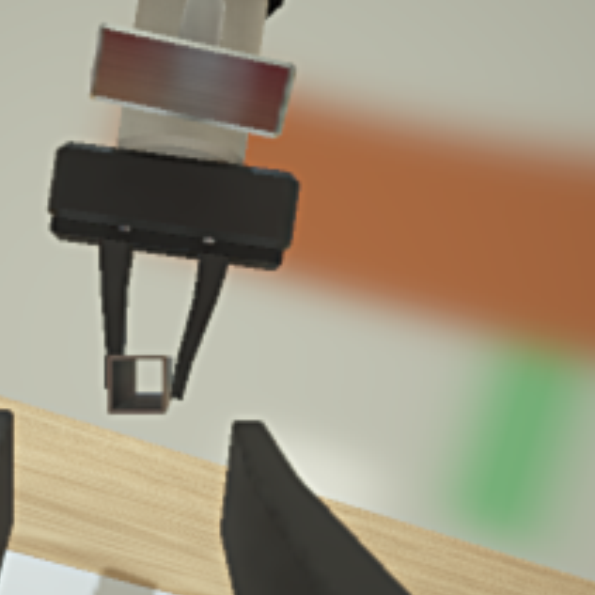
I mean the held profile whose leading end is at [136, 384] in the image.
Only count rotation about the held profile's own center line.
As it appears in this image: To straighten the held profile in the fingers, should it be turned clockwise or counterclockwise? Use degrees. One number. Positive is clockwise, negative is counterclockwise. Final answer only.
8.7
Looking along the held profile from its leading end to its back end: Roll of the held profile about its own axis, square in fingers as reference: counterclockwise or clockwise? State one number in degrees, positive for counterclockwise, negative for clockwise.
8.7
